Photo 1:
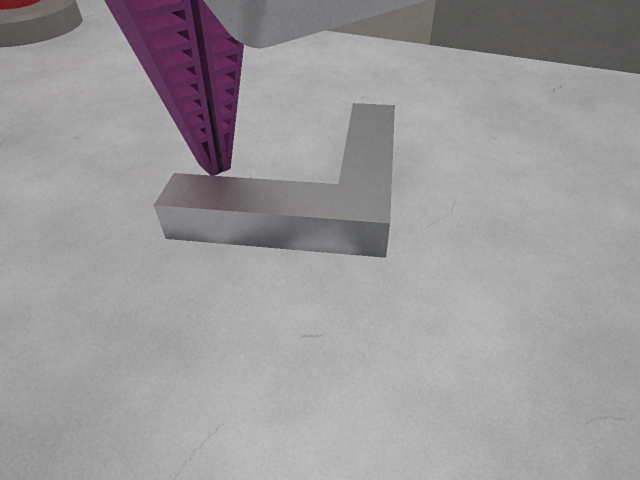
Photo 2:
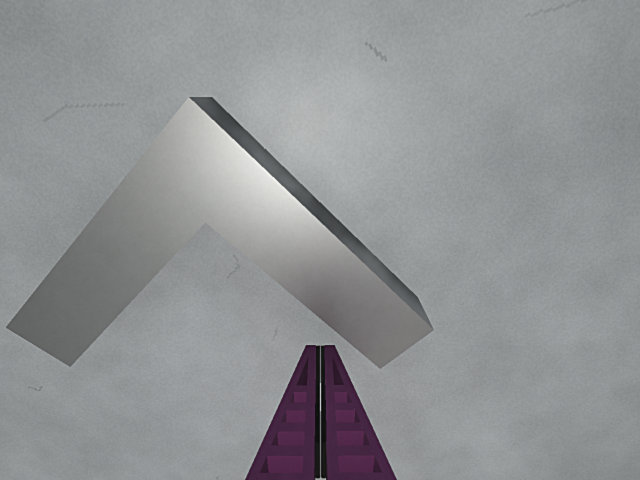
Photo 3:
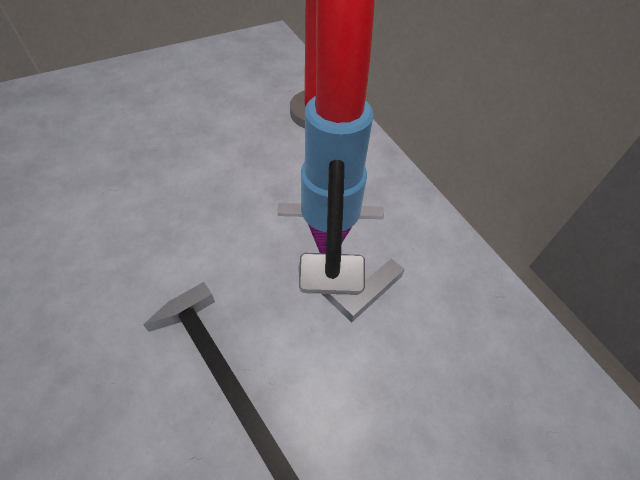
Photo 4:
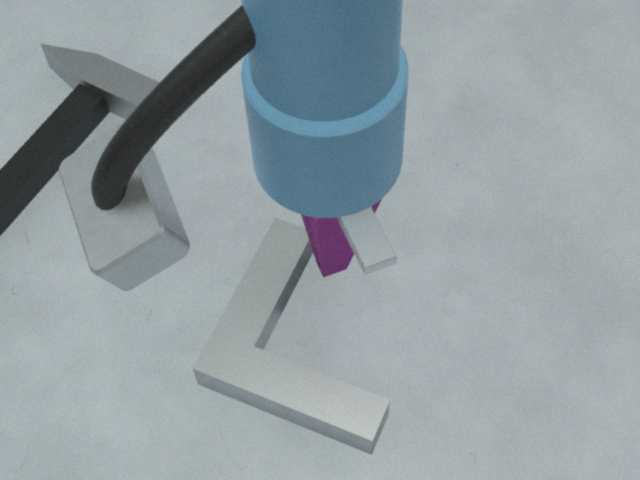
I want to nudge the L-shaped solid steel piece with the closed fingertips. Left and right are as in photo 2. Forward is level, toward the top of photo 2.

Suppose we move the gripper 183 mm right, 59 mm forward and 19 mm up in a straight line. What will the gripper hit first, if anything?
The L-shaped solid steel piece
